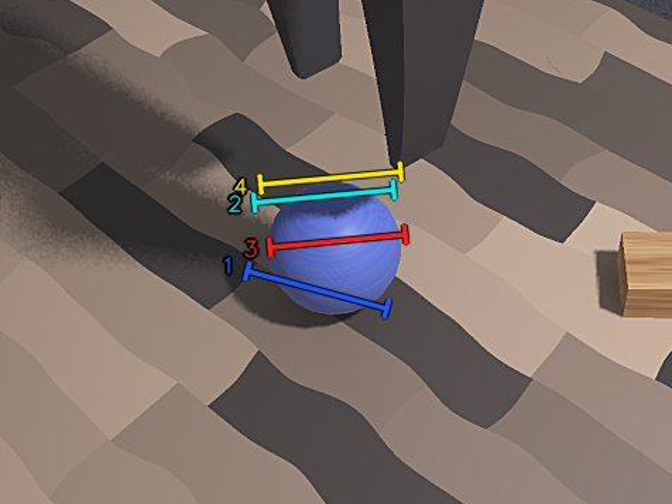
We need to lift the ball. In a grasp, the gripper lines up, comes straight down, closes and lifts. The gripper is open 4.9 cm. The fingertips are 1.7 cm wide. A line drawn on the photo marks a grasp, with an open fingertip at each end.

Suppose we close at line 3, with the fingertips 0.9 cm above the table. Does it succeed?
Yes.
